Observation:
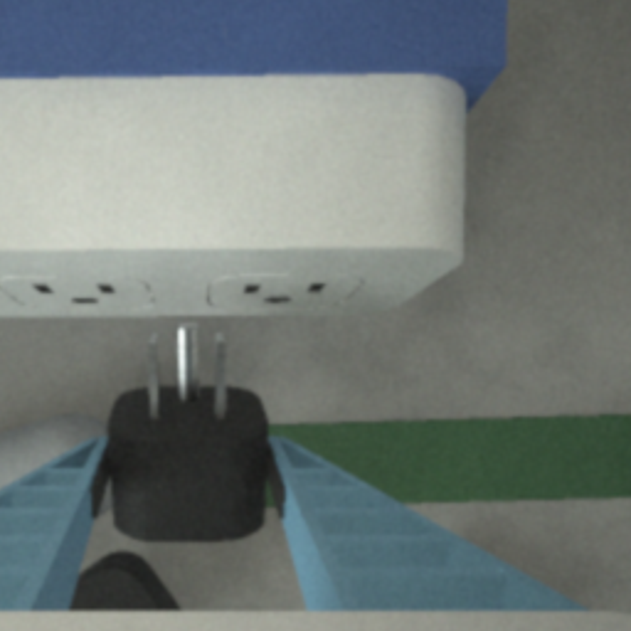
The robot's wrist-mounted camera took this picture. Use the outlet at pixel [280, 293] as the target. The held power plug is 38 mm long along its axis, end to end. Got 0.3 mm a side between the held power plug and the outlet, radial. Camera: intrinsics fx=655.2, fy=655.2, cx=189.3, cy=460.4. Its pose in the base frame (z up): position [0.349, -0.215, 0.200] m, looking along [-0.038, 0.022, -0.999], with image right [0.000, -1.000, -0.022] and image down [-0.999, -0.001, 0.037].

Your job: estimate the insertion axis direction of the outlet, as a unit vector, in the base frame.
[1.00, 0.00, 0.00]
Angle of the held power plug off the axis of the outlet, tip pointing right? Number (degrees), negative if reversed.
+0.7
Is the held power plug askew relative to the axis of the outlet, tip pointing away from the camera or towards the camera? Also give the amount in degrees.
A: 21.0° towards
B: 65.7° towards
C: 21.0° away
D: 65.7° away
A
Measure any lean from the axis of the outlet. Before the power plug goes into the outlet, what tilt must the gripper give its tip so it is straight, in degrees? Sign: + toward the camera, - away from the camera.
-21.0°
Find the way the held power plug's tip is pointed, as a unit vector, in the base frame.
[0.93, 0.00, 0.36]
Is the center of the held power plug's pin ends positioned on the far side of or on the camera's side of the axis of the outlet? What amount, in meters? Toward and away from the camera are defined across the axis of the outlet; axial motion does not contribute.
Hard to tell from this view: probably between 0.0150 m to the camera's side and 0.0050 m to the camera's side. A closer look or another angle would help.
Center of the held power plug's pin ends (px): (186, 330)
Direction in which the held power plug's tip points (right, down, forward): [-0.01, -0.92, -0.39]
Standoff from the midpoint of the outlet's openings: 0.0090 m
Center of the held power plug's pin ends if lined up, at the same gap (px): (280, 337)
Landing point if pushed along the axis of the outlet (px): (186, 283)
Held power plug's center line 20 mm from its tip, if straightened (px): (186, 433)
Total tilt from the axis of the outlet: 21.0°
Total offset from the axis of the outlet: 0.0217 m
